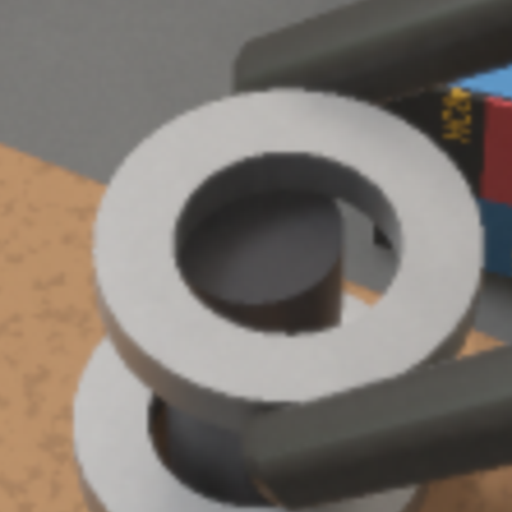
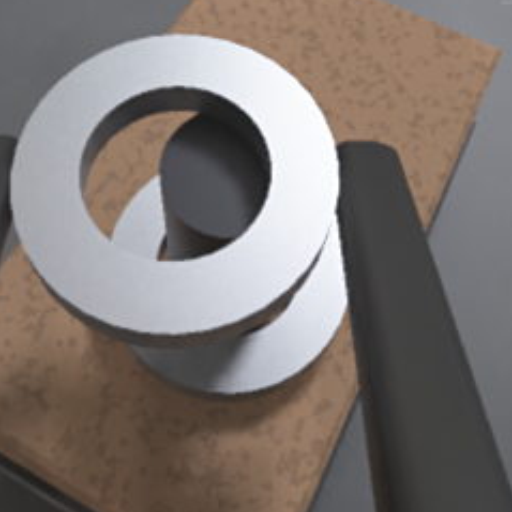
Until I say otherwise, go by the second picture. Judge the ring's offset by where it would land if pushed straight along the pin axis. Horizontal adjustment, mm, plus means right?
5.4 mm
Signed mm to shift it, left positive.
-5.4 mm
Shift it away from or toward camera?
Away
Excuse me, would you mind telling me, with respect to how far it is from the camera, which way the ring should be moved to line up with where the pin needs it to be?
Farther from the camera
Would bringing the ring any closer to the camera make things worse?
Yes
